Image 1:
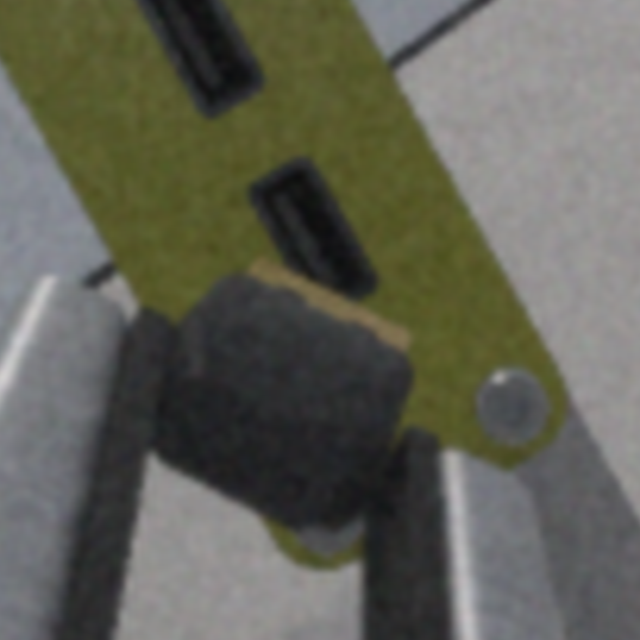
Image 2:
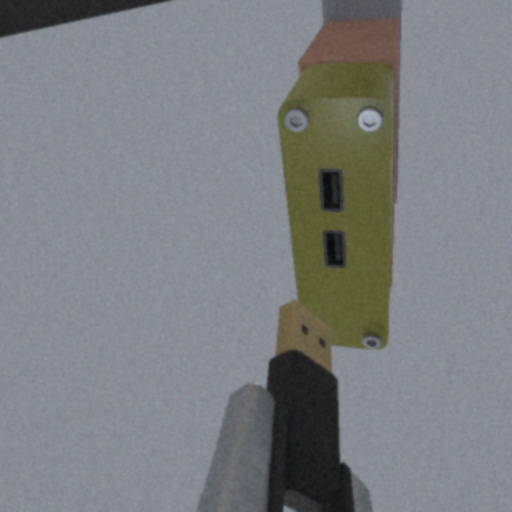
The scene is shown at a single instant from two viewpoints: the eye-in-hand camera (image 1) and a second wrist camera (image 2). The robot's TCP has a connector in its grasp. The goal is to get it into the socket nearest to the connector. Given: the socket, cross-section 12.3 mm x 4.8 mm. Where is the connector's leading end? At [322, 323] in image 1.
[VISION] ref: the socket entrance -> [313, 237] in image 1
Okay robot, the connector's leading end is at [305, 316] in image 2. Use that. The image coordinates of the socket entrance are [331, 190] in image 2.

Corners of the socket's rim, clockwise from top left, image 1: [257, 192], [303, 165], [369, 282], [323, 309]
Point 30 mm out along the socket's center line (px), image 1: [340, 323]
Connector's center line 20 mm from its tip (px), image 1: [283, 390]
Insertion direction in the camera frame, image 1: [-0.09, -0.01, 1.00]
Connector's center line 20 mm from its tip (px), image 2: [302, 411]
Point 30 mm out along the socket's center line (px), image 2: [314, 256]
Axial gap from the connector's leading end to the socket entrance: 44 mm
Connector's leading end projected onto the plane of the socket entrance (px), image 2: [332, 204]
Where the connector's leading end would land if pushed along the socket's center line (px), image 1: [287, 195]

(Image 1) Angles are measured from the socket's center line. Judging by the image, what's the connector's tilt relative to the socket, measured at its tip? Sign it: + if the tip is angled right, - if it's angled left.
11°

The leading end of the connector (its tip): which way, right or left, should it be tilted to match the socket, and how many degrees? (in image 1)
Left, 11°

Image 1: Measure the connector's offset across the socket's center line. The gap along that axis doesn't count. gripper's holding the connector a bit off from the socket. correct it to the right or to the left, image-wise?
to the right

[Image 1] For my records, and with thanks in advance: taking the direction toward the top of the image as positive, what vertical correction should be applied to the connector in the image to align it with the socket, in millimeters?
-4 mm

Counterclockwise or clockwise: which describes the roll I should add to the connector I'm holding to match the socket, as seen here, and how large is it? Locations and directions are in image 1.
Clockwise, 36°.

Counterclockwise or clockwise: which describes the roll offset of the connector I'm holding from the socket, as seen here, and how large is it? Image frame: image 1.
Counterclockwise, 36°.

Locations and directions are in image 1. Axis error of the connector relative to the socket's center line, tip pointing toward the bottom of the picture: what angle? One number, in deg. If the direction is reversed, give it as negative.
3

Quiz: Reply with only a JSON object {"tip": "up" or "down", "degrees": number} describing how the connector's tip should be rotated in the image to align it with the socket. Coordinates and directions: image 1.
{"tip": "up", "degrees": 3}

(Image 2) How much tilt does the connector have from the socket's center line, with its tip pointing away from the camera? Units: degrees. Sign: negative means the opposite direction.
-6

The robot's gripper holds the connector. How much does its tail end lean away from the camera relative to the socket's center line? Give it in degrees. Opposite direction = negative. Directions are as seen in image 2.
6
